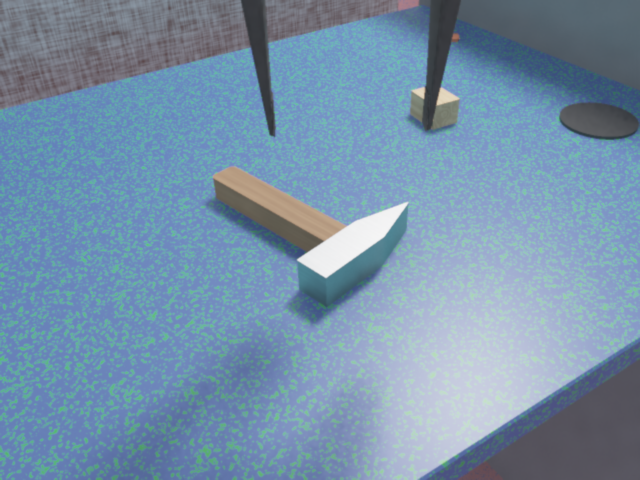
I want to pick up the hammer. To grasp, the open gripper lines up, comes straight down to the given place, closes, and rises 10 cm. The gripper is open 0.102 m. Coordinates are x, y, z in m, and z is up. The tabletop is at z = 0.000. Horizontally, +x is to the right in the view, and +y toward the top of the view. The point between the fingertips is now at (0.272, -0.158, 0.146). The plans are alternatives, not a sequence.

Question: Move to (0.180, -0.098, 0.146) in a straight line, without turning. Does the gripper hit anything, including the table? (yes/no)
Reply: no

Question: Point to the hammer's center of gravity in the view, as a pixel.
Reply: (346, 250)

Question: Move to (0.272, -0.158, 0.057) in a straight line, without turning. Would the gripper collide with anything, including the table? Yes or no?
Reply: No
